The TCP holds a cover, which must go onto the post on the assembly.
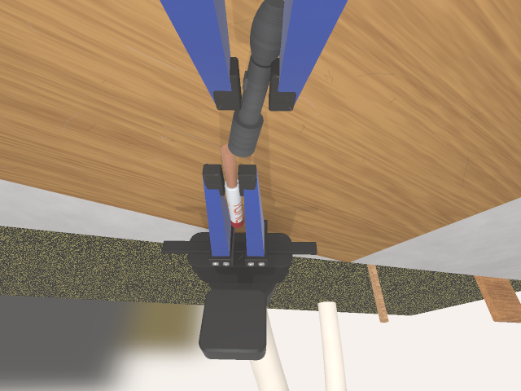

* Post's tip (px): [227, 149]
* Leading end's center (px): [241, 147]
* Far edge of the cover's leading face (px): [240, 136]
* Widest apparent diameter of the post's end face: 13 px
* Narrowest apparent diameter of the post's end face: 10 px
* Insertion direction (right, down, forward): [-0.02, 0.51, 0.86]
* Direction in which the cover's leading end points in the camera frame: [-0.22, 0.51, 0.83]
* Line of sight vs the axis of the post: 41 degrees
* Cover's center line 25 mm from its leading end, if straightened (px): [238, 101]
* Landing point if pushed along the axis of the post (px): [241, 152]

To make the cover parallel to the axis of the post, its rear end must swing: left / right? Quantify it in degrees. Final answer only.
12 degrees left

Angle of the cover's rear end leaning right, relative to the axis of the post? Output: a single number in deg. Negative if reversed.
12

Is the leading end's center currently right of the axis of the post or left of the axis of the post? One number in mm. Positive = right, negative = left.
6.3

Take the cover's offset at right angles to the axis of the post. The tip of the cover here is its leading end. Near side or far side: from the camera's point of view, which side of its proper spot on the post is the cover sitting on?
Near side
